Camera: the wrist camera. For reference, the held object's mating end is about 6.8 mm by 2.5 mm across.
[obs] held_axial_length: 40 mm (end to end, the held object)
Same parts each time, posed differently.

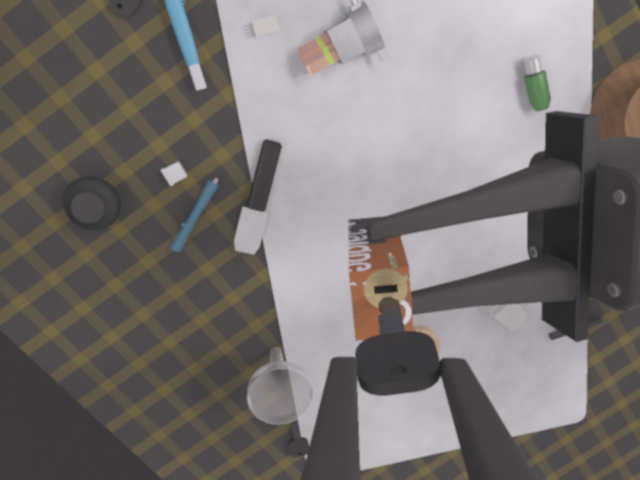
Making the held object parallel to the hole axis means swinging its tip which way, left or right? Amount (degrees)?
0.1° right

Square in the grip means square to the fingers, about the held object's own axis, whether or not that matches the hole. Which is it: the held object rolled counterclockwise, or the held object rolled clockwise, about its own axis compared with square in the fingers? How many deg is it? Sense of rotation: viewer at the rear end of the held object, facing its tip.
9.4° counterclockwise

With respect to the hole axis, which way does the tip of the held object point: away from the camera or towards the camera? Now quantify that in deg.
4.5° towards

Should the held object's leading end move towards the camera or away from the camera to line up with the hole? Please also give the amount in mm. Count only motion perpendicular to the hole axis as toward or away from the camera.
2.3 mm towards

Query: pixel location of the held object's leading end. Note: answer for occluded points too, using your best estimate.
[387, 300]

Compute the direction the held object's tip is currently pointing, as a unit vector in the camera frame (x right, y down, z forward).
[0.01, -0.40, 0.92]

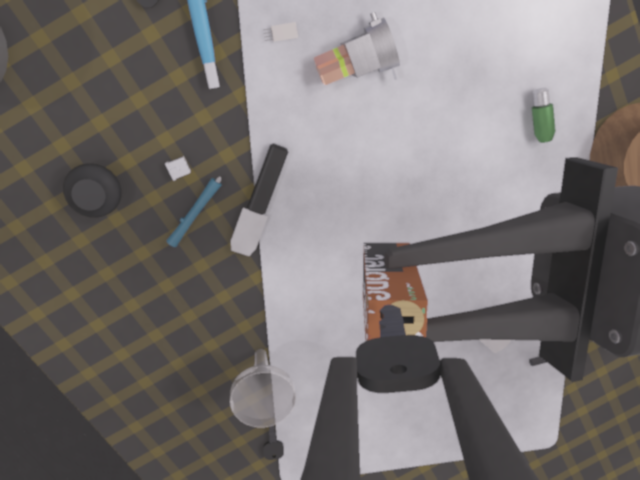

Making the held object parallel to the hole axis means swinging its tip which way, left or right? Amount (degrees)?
0.0°

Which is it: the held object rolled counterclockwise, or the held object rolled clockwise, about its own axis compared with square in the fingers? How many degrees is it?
6.7° counterclockwise

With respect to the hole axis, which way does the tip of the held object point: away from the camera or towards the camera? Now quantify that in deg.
0.0°

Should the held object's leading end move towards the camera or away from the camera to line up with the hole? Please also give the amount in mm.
6.3 mm away

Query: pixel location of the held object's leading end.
[388, 308]

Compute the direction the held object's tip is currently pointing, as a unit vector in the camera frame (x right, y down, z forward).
[0.03, -0.33, 0.94]

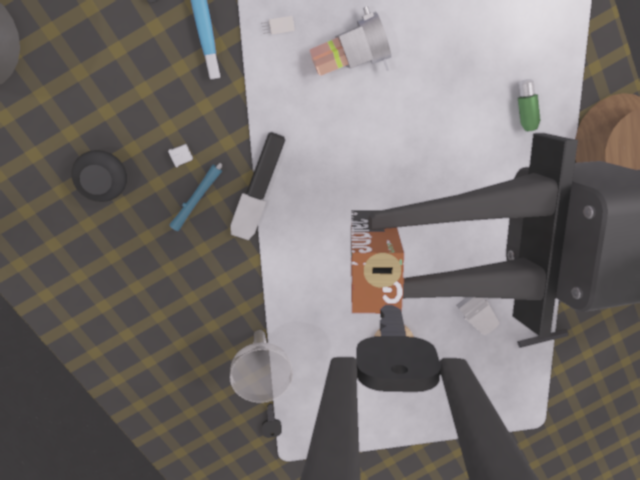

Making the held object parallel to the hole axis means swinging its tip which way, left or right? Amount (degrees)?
0.0°

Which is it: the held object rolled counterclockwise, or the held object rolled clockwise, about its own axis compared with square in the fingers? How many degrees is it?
0.0°

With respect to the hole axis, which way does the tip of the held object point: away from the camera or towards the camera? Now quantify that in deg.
0.0°

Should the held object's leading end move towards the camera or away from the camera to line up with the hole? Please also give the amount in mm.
0.0 mm

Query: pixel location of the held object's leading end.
[388, 308]

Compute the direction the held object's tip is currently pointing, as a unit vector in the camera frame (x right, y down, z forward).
[0.03, -0.33, 0.94]
